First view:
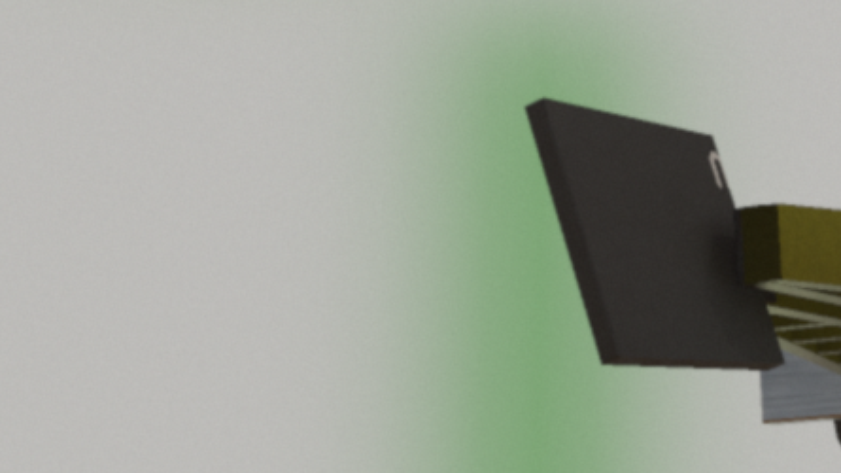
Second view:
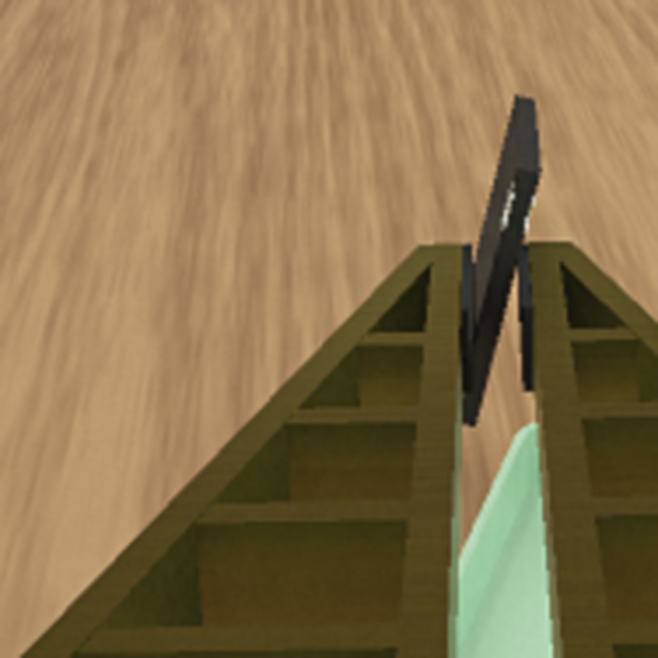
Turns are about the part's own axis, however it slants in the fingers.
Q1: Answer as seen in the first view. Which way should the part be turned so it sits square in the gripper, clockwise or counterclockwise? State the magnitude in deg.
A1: 15° clockwise
